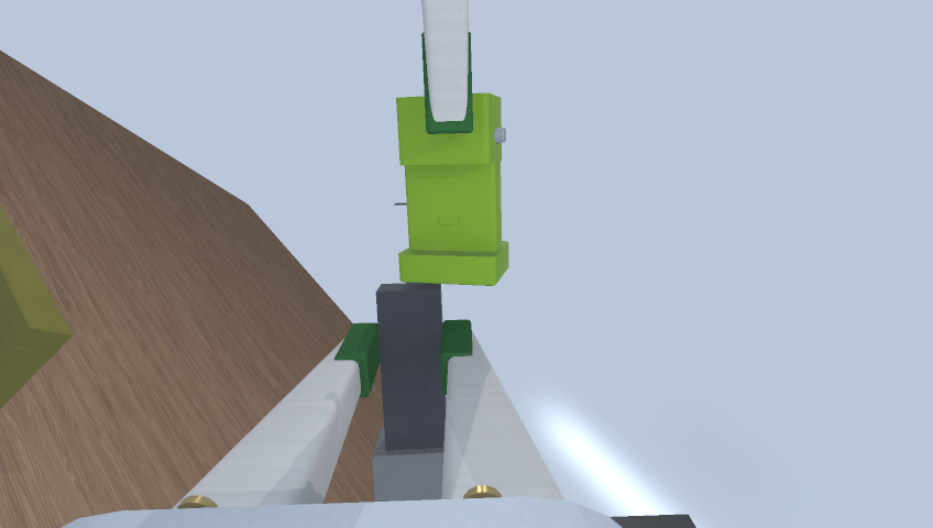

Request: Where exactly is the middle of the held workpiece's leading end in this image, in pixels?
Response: (456, 274)
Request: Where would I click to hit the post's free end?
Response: (409, 286)
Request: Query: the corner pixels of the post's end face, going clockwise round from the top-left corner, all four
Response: (381, 283), (441, 281), (440, 289), (375, 292)
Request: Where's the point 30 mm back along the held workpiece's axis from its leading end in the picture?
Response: (452, 171)
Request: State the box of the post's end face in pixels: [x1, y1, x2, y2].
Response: [375, 281, 441, 292]
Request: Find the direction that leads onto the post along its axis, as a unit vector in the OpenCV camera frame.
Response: [0.04, 0.99, 0.15]
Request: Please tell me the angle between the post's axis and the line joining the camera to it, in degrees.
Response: 79°
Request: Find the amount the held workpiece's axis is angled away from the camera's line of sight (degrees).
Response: 76°
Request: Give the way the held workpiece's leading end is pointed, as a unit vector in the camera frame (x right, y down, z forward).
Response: [0.03, 0.97, 0.23]
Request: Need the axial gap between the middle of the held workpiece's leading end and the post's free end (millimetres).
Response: 2.6 mm
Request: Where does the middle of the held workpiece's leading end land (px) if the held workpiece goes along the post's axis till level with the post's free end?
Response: (456, 282)
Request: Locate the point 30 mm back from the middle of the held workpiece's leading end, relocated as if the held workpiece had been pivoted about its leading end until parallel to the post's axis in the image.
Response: (452, 171)
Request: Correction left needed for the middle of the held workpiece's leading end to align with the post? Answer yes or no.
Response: Yes
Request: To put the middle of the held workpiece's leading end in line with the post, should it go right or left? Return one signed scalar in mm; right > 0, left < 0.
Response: -13.8
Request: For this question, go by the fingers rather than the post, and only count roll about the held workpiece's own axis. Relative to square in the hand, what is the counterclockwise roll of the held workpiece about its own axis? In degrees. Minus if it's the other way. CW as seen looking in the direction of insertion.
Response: -17
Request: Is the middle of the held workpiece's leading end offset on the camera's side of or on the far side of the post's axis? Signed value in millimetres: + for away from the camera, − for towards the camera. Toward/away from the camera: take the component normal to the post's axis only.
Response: 2.3
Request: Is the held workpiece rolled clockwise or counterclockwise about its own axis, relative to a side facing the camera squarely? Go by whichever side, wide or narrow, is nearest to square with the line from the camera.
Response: Clockwise
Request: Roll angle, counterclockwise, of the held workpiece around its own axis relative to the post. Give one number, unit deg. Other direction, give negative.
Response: -17
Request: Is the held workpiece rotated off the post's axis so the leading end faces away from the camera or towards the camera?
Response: Away
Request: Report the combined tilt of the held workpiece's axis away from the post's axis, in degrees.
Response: 5°
